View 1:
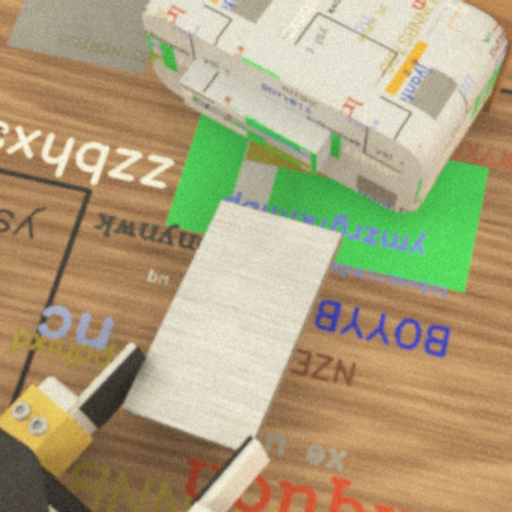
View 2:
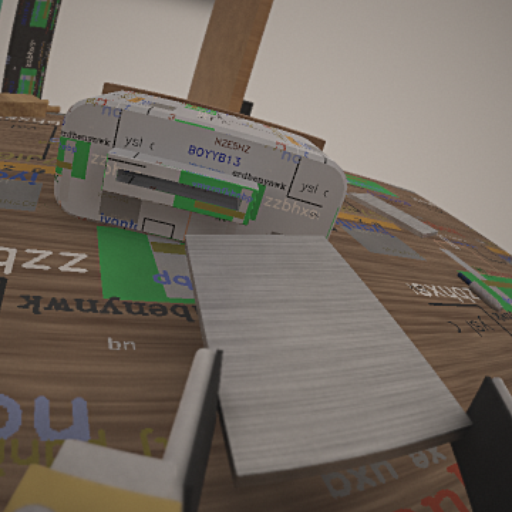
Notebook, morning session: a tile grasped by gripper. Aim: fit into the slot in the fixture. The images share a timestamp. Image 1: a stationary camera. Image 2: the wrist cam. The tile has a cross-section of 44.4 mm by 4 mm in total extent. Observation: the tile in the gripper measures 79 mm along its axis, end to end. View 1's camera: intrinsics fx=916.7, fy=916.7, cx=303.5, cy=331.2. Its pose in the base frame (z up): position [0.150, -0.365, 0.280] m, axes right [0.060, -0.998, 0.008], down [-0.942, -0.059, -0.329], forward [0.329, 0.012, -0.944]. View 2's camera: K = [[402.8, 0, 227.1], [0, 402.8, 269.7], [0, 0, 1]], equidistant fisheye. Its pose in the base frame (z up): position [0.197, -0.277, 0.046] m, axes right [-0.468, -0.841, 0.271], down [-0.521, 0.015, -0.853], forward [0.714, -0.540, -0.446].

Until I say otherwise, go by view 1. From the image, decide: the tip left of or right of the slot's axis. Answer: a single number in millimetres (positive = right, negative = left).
27.0
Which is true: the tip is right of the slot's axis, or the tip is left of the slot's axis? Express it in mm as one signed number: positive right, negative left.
27.0
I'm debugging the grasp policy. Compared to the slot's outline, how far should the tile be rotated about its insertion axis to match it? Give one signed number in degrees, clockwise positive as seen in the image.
11°
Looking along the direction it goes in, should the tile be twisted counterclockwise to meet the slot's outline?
No.
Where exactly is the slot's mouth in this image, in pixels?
(247, 128)
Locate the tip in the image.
(281, 219)
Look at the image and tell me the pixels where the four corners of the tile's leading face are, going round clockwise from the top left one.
(221, 200), (342, 233), (343, 239), (224, 206)
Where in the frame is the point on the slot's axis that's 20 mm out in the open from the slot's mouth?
(216, 172)
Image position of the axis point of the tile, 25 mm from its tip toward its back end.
(252, 282)
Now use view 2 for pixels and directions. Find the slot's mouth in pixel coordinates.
(178, 189)
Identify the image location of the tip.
(256, 240)
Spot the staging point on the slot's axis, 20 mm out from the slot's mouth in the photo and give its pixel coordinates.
(172, 207)
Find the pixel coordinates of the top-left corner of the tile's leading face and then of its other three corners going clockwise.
(185, 234), (323, 235), (321, 246), (184, 246)
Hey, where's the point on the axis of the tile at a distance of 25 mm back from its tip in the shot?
(279, 282)
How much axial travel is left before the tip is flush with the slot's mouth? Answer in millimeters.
22.3 mm
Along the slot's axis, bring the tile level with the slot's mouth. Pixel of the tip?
(251, 215)
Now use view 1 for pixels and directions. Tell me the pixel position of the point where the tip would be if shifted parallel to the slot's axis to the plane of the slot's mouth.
(315, 169)
